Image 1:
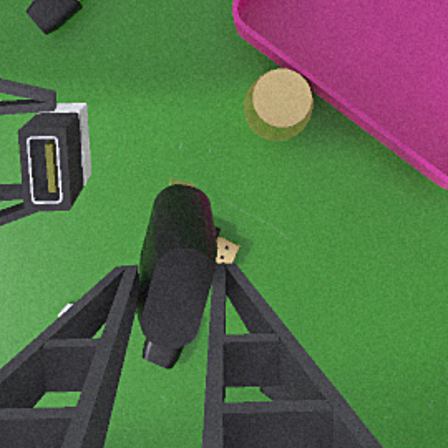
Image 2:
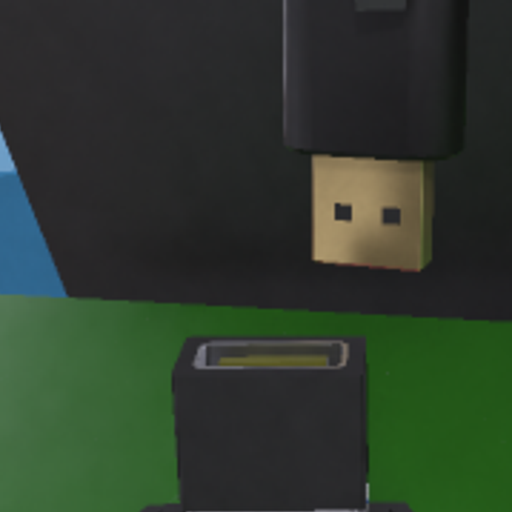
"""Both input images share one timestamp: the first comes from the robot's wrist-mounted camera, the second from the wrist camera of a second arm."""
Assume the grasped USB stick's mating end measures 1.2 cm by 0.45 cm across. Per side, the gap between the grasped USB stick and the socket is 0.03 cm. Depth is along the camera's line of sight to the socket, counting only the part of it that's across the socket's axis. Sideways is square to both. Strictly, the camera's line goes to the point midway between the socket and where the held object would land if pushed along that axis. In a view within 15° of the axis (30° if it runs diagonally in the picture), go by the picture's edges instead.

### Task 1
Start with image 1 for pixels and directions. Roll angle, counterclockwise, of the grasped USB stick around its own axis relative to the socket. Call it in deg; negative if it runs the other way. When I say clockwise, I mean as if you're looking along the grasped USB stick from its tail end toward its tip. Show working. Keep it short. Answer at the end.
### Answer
Across its tip, its midline runs from (163, 206) to (185, 211)
Matched to the socket, that would run from (162, 209) to (186, 208)
So it's rolled about 16° clockwise
=> -16
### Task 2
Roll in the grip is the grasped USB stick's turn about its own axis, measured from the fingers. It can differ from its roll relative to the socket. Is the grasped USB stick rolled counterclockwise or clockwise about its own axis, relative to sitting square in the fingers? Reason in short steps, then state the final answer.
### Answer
Across its tip, its midline runs from (163, 206) to (185, 211)
Square in the fingers, that would run from (162, 209) to (186, 208)
So it's rolled about 16° clockwise
=> Clockwise
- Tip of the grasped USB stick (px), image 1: (174, 208)
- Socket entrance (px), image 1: (44, 170)
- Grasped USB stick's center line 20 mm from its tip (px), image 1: (175, 253)
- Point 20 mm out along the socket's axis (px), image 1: (15, 206)
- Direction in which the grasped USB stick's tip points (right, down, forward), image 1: [-0.09, -0.21, 0.97]
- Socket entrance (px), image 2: (271, 355)
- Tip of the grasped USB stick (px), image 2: (372, 262)
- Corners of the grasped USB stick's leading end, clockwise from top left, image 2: (312, 262), (326, 252), (432, 261), (421, 272)
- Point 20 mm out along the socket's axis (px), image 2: (262, 135)
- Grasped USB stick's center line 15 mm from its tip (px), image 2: (374, 122)
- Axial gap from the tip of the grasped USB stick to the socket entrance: 0.3 mm
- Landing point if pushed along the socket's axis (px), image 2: (372, 264)
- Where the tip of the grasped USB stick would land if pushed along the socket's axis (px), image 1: (174, 208)
